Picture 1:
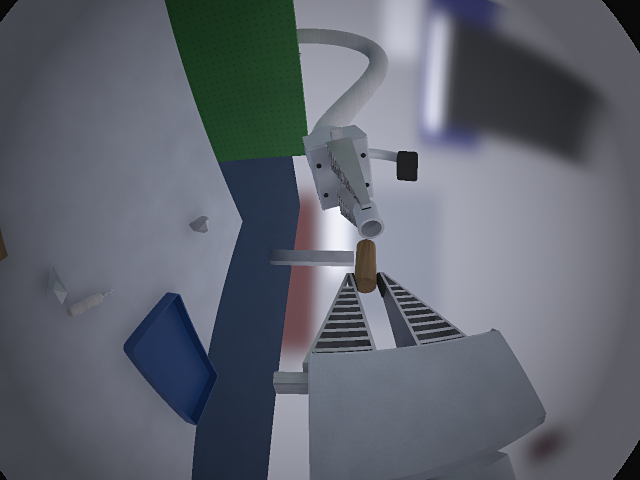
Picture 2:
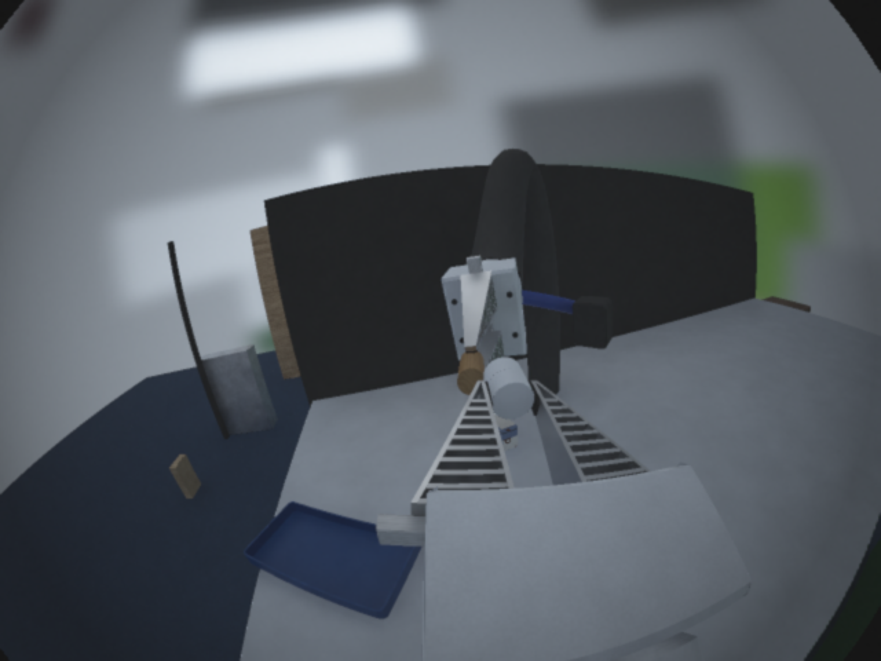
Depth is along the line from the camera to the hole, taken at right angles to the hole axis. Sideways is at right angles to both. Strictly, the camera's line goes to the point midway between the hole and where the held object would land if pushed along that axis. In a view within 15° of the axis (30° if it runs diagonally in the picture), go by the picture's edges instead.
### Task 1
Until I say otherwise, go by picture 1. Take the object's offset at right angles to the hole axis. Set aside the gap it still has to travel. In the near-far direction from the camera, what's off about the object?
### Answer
It's too far from the camera.

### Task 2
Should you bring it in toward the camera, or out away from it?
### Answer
In toward the camera

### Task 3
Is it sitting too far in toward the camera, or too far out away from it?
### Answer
Too far out away from it

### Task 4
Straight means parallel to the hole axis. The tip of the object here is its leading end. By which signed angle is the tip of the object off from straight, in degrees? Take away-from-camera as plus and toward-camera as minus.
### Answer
+9°

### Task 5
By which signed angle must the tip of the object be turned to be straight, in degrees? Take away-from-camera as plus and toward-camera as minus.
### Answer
-9°

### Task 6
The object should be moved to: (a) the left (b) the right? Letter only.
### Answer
b

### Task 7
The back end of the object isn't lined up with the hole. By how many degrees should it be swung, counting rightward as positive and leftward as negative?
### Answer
+9°

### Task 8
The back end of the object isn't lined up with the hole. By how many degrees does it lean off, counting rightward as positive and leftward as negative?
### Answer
-9°
